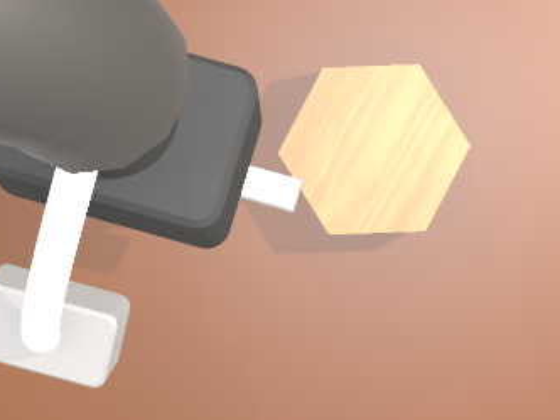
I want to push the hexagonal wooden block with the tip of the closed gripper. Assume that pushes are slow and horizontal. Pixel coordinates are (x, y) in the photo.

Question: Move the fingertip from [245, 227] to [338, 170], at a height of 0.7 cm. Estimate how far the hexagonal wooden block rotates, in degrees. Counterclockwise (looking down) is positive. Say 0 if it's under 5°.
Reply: 0
